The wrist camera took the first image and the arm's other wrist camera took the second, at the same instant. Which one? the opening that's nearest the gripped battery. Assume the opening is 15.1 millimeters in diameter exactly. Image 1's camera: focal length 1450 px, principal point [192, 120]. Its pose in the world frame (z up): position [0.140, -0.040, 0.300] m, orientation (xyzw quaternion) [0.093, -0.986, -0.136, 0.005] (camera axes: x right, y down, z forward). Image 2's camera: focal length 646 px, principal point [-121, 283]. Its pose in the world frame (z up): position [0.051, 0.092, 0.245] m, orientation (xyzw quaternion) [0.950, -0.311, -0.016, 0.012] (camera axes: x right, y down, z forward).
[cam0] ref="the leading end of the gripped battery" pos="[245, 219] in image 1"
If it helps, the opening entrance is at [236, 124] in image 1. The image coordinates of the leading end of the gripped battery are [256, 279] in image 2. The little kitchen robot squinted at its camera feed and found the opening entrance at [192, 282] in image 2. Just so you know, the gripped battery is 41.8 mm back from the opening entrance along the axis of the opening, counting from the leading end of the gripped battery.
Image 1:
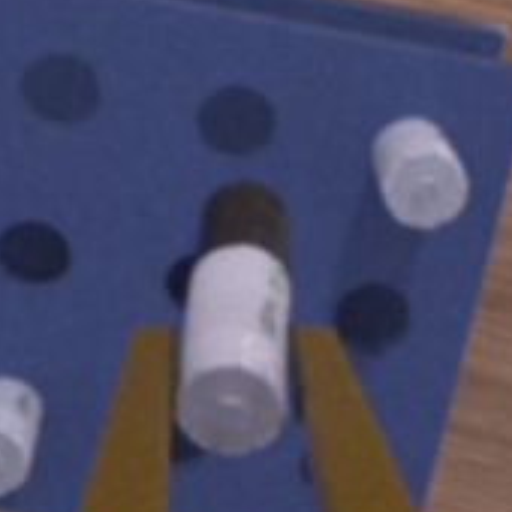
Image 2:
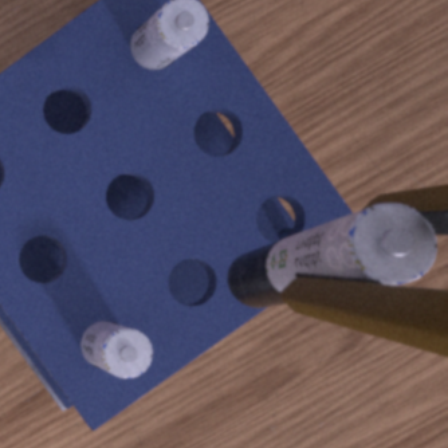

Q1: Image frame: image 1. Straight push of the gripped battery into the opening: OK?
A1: No. Swing the gripped battery's back end 4 degrees to the right and 9 degrees toward the viewer, pivoting on its tip. Move the gripped battery 0.6 mm to the left and 3.9 mm toward the viewer. Then guide it straight in.
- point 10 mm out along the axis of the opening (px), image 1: [237, 139]
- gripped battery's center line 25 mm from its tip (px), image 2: [312, 264]
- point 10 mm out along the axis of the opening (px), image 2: [208, 283]
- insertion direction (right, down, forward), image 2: [0.02, -0.03, 1.00]
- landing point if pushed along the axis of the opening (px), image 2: [181, 275]
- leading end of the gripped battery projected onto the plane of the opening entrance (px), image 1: [240, 144]
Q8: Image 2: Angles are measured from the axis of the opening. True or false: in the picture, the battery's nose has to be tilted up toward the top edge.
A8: True
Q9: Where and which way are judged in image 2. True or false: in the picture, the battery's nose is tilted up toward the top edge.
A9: False
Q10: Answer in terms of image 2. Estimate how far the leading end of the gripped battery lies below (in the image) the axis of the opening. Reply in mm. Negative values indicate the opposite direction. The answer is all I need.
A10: -1.8
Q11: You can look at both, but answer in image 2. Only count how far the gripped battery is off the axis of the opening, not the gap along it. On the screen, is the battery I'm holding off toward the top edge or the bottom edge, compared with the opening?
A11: top
